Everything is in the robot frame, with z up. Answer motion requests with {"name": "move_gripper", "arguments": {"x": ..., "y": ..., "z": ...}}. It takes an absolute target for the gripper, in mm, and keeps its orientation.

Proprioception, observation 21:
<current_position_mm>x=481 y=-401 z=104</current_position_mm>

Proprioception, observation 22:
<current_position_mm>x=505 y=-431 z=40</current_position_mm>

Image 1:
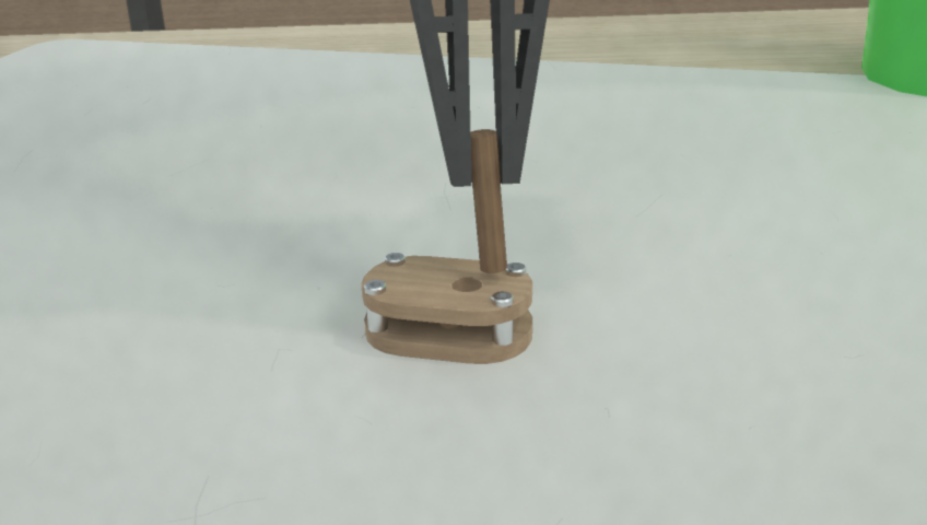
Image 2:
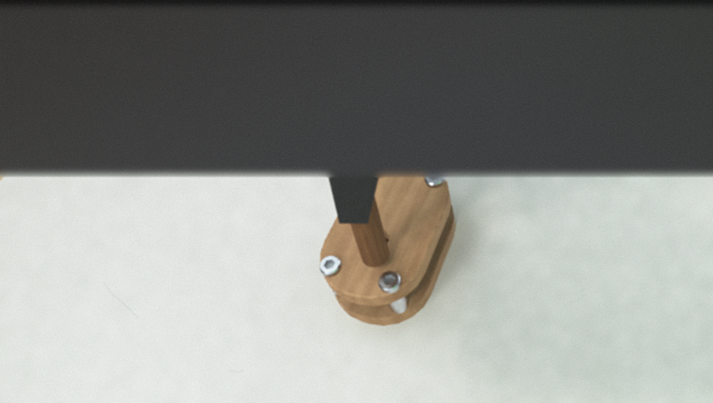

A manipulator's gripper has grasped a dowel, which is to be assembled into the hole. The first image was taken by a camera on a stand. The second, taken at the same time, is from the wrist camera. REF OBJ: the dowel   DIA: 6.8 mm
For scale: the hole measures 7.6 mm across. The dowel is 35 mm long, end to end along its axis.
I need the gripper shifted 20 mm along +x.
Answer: {"name": "move_gripper", "arguments": {"x": 525, "y": -431, "z": 40}}
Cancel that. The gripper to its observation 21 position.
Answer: {"name": "move_gripper", "arguments": {"x": 481, "y": -401, "z": 104}}
